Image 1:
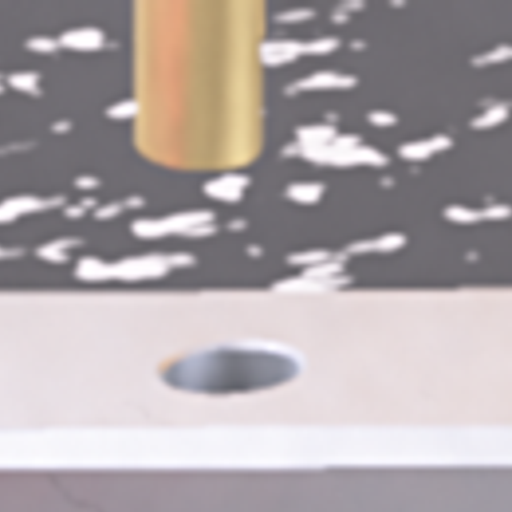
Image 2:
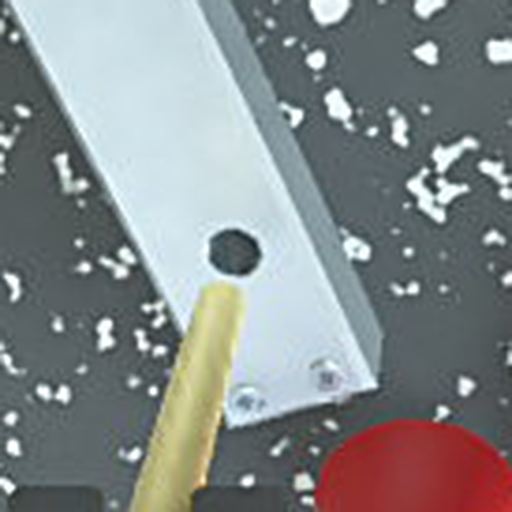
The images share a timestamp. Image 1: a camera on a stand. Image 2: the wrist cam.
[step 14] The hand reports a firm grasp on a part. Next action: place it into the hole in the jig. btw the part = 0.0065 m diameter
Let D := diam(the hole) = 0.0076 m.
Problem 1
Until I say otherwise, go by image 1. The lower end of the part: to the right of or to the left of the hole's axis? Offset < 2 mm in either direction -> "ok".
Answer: ok
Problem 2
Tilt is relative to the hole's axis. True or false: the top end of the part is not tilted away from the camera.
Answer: True
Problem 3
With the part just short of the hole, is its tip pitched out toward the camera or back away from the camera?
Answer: Back away from the camera
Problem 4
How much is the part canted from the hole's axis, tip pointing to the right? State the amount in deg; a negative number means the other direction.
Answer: -6
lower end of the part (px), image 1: (198,143)
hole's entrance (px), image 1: (231,367)
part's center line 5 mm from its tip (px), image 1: (199,52)
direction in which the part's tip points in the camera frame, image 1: [-0.09, 0.78, 0.62]
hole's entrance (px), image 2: (233,254)
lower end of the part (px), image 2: (220,303)
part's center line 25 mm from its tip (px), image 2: (198,385)
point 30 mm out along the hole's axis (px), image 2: (198,373)
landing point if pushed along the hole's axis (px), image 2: (233,258)
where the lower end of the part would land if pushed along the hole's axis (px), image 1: (220,365)
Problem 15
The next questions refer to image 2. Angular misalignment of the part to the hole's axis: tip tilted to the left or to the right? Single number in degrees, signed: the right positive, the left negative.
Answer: 0
